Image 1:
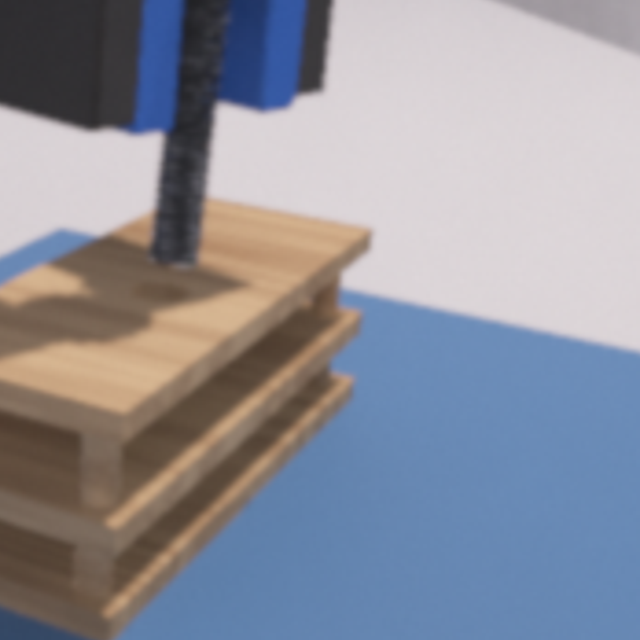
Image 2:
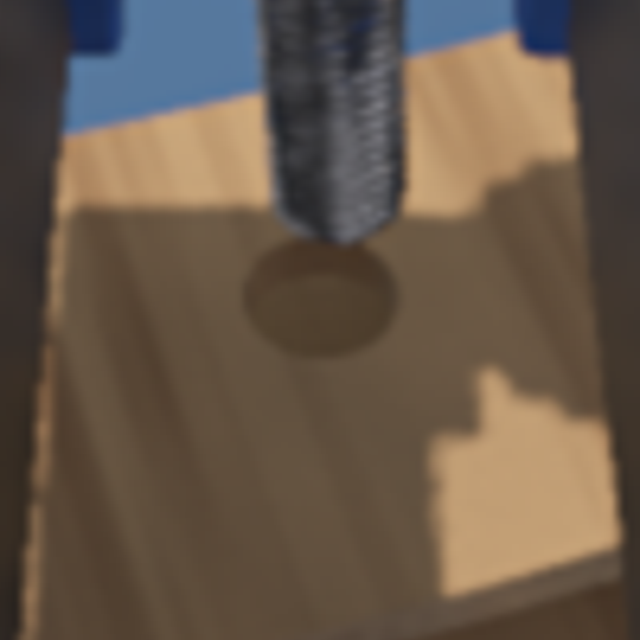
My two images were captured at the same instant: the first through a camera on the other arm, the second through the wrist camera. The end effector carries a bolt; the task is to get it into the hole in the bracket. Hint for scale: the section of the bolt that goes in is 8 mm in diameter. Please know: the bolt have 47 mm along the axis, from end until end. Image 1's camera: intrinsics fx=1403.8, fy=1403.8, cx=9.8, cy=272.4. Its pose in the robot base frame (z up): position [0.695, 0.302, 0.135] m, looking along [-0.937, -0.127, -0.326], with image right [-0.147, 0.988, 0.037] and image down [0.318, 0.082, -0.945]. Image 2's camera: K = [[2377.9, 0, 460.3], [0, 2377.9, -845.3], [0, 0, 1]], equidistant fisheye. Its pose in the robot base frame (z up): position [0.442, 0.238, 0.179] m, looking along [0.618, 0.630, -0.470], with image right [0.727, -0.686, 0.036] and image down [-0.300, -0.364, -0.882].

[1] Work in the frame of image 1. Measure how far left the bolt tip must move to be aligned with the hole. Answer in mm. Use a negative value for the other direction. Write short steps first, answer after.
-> Leading end at x=173, y=259, hole at x=160, y=292
Gap along the axis ≈ 6.2 mm
Pushed straight in, it lands at x=170, y=298
Its miss has a component of 9.9 px right
Scale that way ≈ 6.69 px/mm
Offset = 9.9 / 6.69 = 1.5 mm
=> 1.5
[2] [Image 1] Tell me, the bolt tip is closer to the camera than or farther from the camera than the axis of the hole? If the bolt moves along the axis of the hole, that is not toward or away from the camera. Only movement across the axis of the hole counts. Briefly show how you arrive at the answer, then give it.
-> Image 1: leading end at x=173, y=259, hole at x=160, y=292
Image 2: leading end at x=338, y=193, hole at x=321, y=295
Let g be the gap along the axis, d the offset away from image 1's camera, and s the offset to the right in image 1
s ≈ 1.5 mm
In image 1 it looks 4.9 mm out along the axis: 0.94 g + 0.33 d = 4.9
In image 2 it looks 1.0 mm across the axis (right is positive): -0.75 d - 0.66 s = 1.0
Solving: g = 6.1 mm, d = -2.7 mm
=> closer
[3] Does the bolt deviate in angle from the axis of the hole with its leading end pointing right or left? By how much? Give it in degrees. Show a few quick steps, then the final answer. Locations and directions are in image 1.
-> Leading end at x=173, y=259
30 mm back along its center line: x=196, y=58
If it were straight, that would be at x=189, y=58
The difference has a component of 7.6 px right
At about 7.15 px/mm, that's 7.6 / 7.15 = 1.1 mm
Its rear end leans asin(1.1 / 30) = 2° that way, so its leading end points left
=> 2° left
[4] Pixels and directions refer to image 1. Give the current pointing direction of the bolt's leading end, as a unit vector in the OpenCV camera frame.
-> [-0.07, 0.94, 0.33]
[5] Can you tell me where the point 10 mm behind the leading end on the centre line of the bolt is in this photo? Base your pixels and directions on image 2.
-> x=334, y=78
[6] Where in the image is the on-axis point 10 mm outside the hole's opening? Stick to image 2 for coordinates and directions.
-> x=320, y=193
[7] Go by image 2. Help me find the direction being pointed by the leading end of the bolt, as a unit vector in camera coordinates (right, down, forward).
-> [-0.01, 0.89, 0.45]
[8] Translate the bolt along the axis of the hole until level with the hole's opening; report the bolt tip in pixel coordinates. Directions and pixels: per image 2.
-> x=338, y=255
